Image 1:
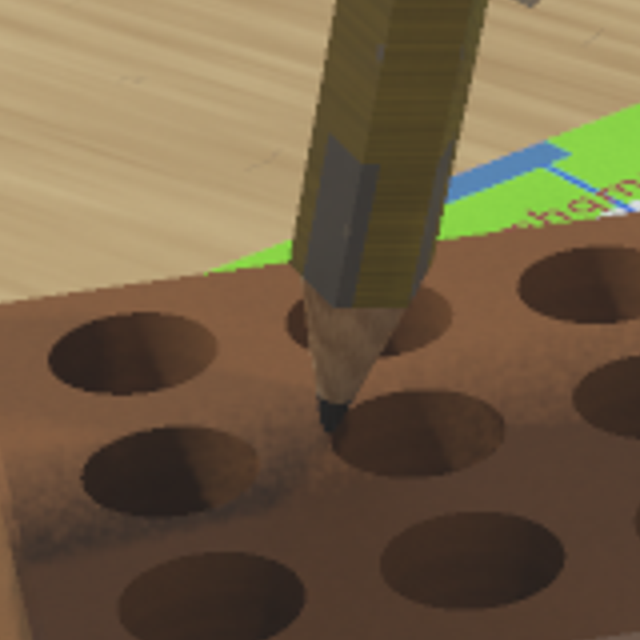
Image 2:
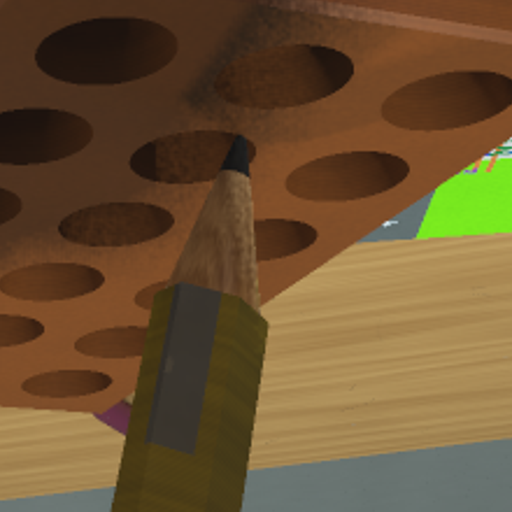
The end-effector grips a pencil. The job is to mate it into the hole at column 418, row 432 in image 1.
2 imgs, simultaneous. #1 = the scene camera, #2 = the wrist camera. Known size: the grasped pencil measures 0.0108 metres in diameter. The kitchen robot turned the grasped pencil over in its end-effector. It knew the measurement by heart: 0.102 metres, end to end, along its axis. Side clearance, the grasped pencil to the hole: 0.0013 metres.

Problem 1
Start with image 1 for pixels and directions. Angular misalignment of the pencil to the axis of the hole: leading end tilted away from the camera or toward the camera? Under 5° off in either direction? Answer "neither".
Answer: Away
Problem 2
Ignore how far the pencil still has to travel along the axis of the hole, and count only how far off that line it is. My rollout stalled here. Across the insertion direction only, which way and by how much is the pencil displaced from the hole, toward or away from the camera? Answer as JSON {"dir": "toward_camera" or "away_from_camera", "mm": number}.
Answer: {"dir": "away_from_camera", "mm": 1.1}
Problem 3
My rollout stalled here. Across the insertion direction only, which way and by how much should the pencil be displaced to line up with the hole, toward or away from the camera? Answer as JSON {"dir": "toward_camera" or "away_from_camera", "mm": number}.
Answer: {"dir": "toward_camera", "mm": 1.1}
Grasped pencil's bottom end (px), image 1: [328, 428]
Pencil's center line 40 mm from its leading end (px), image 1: [406, 32]
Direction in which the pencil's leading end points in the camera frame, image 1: [-0.18, 0.73, 0.66]
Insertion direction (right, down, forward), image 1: [0.03, 0.90, 0.44]
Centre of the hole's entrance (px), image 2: [192, 158]
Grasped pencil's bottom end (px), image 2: [241, 137]
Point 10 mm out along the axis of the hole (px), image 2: [209, 253]
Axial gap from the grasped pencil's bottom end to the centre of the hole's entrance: 0.0003 m
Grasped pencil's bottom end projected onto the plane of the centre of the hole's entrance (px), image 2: [240, 134]
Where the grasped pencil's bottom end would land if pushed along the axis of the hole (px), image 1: [329, 431]
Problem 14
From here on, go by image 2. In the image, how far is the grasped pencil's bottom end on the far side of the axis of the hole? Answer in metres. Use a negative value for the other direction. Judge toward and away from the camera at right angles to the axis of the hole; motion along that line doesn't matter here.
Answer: -0.0042
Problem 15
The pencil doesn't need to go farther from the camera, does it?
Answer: Yes, it does.
